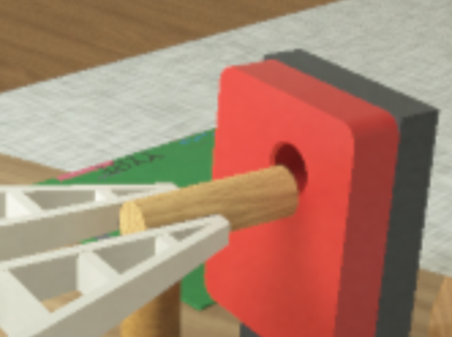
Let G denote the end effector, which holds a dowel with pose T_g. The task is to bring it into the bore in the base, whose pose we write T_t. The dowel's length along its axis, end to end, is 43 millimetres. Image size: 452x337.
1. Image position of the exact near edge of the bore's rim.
(303, 166)
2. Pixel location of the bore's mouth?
(287, 170)
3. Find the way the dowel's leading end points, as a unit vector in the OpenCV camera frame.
[0.81, -0.11, 0.57]
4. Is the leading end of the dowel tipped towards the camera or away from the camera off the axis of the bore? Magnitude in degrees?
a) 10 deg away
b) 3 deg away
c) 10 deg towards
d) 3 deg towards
d
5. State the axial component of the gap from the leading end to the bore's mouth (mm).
1.9 mm
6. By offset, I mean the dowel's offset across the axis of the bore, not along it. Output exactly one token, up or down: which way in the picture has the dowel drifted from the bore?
down
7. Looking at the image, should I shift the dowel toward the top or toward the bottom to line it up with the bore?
Shift it toward the top of the image.
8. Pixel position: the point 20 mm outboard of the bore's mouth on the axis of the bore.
(224, 185)
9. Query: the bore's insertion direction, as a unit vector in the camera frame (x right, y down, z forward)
[0.78, -0.10, 0.62]
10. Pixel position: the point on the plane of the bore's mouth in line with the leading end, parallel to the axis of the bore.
(288, 189)
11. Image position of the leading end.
(282, 191)
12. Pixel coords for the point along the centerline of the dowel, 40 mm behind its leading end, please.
(145, 225)
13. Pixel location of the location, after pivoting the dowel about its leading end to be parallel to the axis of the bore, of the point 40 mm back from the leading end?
(150, 225)
